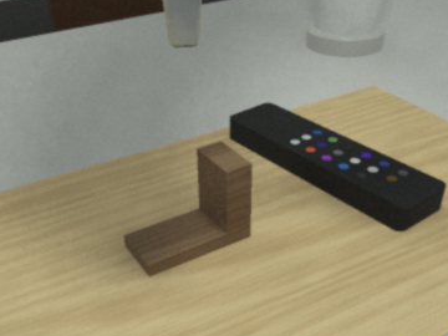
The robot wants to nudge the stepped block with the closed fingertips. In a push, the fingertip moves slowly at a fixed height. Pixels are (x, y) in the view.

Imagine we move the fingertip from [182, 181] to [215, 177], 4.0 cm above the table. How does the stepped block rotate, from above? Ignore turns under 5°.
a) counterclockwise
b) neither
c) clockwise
c
